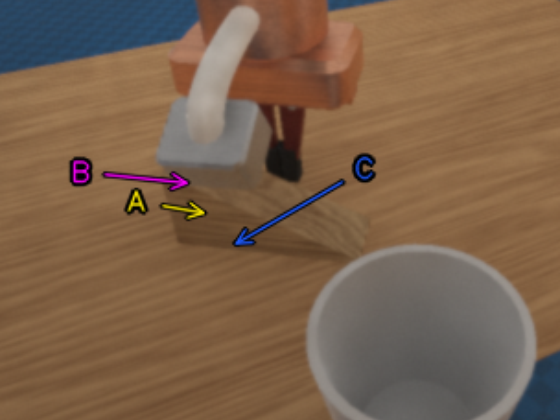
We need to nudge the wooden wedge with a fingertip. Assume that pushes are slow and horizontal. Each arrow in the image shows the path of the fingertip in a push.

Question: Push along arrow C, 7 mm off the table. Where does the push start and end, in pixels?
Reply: From (342, 182) to (236, 243)

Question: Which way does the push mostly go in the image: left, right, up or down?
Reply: left

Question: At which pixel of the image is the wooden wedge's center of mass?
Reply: (246, 207)

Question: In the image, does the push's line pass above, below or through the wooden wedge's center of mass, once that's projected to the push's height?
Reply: Below it

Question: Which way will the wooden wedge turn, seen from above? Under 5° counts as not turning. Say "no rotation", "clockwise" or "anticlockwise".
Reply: clockwise
